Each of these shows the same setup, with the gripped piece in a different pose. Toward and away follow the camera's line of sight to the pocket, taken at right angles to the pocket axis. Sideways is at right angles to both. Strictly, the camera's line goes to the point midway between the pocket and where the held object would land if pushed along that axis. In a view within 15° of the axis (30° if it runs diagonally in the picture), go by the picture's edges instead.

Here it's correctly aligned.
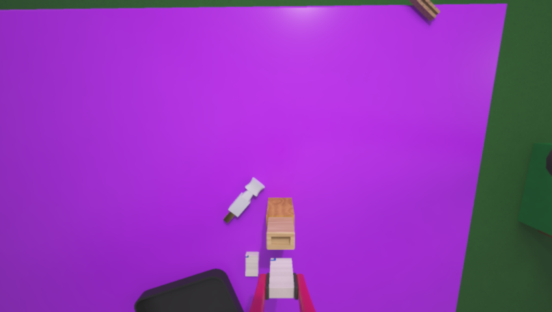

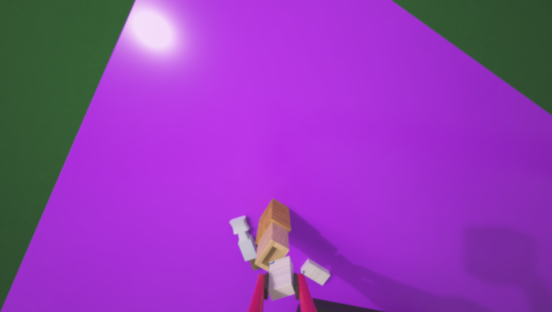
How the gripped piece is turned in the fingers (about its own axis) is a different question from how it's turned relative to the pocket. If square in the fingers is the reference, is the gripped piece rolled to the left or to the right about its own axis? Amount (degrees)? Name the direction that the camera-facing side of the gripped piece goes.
19.7 degrees left
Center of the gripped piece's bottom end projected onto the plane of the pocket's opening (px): (281, 260)
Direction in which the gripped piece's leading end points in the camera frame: [0.00, -0.18, 0.98]

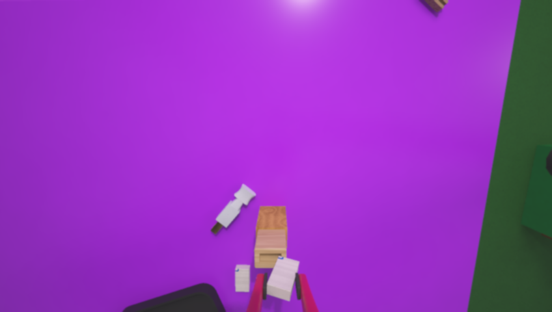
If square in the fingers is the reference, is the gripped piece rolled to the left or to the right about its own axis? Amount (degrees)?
6.8 degrees right
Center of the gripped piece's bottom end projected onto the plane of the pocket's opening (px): (288, 258)
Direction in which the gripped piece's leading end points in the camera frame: [0.26, -0.21, 0.94]

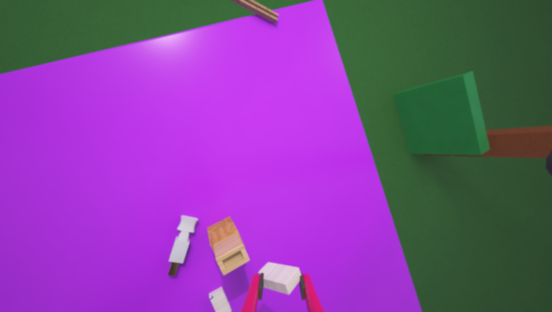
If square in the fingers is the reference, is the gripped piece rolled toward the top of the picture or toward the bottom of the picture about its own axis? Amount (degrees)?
29.6 degrees down
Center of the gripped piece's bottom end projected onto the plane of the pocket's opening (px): (251, 253)
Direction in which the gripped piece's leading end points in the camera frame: [-0.72, 0.17, 0.67]

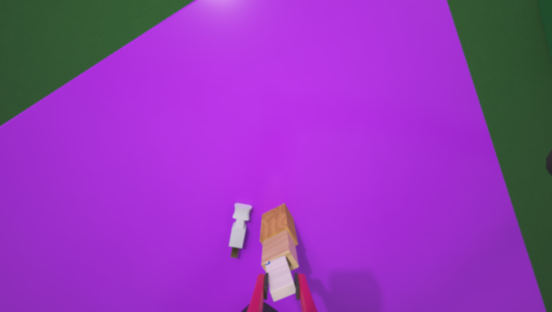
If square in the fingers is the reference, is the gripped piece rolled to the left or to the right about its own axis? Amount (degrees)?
17.5 degrees left
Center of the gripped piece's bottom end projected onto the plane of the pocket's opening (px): (276, 260)
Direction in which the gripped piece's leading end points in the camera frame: [-0.16, -0.18, 0.97]
